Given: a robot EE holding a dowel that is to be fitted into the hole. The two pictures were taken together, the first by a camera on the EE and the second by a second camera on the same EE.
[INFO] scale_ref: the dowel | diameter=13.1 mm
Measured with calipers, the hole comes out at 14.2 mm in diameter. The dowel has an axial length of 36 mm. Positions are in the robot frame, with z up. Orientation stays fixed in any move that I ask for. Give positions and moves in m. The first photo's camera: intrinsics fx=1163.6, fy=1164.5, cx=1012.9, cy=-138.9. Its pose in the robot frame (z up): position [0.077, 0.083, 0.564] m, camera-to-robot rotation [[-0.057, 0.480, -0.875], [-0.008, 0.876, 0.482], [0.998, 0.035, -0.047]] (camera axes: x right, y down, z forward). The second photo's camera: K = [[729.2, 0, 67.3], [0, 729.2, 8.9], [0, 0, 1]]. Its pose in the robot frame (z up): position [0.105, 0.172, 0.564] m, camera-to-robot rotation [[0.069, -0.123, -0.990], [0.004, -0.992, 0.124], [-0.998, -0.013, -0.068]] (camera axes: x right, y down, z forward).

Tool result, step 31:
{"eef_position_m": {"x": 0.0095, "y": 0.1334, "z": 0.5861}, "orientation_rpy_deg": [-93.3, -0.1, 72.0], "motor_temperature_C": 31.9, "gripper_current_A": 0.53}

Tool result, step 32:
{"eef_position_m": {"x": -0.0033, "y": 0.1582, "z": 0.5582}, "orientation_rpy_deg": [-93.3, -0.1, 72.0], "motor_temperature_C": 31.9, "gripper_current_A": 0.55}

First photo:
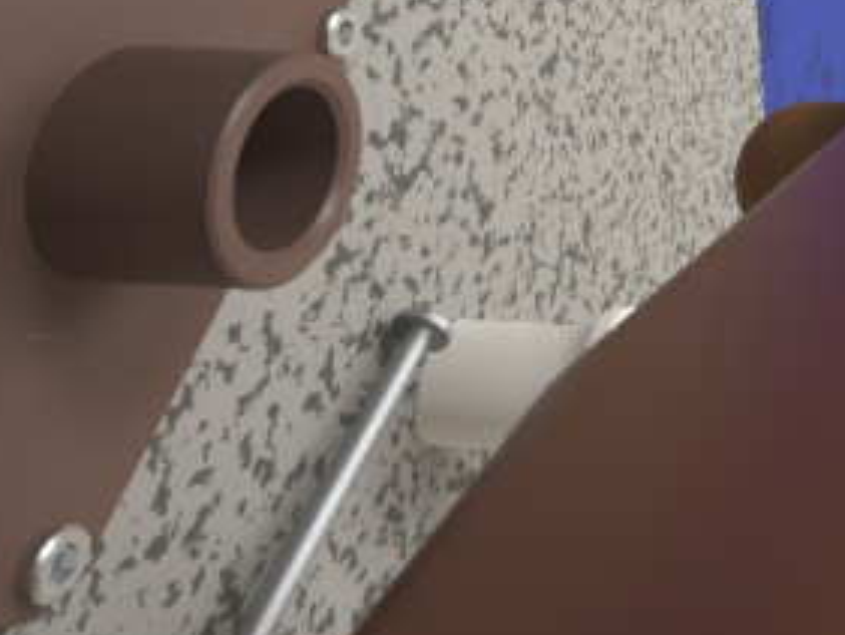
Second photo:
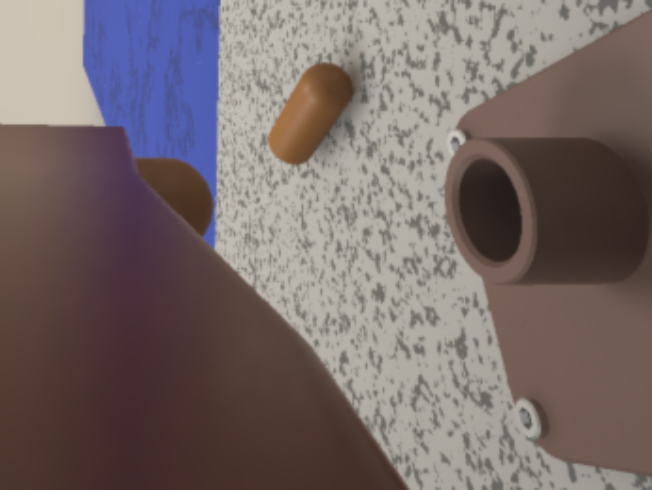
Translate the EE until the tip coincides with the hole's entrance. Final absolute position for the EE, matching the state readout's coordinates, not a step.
{"x": -0.0009, "y": 0.1575, "z": 0.5195}

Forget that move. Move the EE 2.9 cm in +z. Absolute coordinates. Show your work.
Now at {"x": -0.0033, "y": 0.1582, "z": 0.5582}
Move by {"x": 0.0000, "y": 0.0000, "z": 0.0290}
x: -0.0033 + 0.0000 = -0.0033
y: 0.1582 + 0.0000 = 0.1582
z: 0.5582 + 0.0290 = 0.5872
Final answer: {"x": -0.0033, "y": 0.1582, "z": 0.5872}
